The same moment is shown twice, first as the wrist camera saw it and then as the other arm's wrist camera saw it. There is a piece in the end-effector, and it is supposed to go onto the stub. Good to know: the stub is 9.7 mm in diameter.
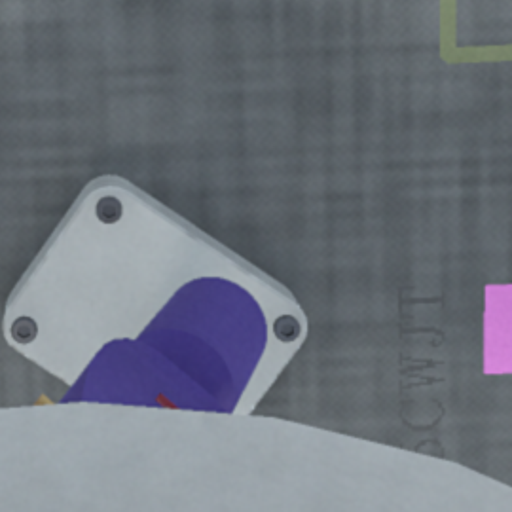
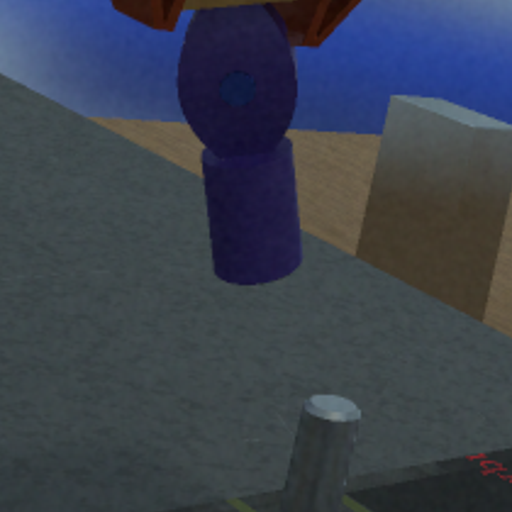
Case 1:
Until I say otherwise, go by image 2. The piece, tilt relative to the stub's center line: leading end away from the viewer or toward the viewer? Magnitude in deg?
away, 14°
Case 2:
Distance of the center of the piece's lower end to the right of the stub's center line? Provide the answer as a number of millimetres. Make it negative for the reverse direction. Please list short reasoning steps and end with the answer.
Leading end at (258, 264), stub at (333, 403)
Gap along the axis ≈ 14.2 mm
Pushed straight on, it lands at (241, 342)
Its miss has a component of 103.0 px to the left
Scale that way ≈ 5.91 px/mm
Offset = 103.0 / 5.91 = 17.4 mm
=> -17.4
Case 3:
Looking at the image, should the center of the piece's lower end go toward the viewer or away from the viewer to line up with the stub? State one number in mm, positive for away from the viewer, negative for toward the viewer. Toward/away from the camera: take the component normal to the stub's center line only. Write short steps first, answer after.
Image 2: leading end at (258, 264), stub at (333, 403)
Image 1: leading end at (215, 326), stub at (197, 458)
Let g be the gap along the axis, d the offset away from image 2's camera, and s the offset to the right in image 2
s ≈ -17.4 mm
In image 2 it looks 20.6 mm out along the axis: 0.94 g + 0.33 d + 0.01 s = 20.6
In image 1 it looks 6.9 mm across the axis (right is positive): 0.79 d + 0.62 s = 6.9
Solving: g = 14.2 mm, d = 22.4 mm
=> -22.4
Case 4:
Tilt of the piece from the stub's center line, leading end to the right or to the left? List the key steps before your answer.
Leading end at (258, 264)
30 mm back along its center line: (242, 106)
If it were straight, that would be at (295, 99)
The difference has a component of 48.4 px to the left
At about 5.8 px/mm, that's 48.4 / 5.8 = 8.3 mm
Its tail end leans asin(8.3 / 30) = 16° that way, so its leading end points to the right
=> right
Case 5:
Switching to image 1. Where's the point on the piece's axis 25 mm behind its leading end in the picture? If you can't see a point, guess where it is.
(168, 397)
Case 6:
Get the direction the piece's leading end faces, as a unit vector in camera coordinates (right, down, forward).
[0.36, -0.13, 0.92]
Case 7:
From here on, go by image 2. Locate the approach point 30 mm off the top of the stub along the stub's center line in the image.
(373, 224)
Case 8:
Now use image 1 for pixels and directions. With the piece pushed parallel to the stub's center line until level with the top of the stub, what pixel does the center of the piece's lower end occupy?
(204, 293)
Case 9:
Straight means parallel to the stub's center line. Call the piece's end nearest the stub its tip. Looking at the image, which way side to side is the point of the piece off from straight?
Right
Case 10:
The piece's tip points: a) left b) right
b
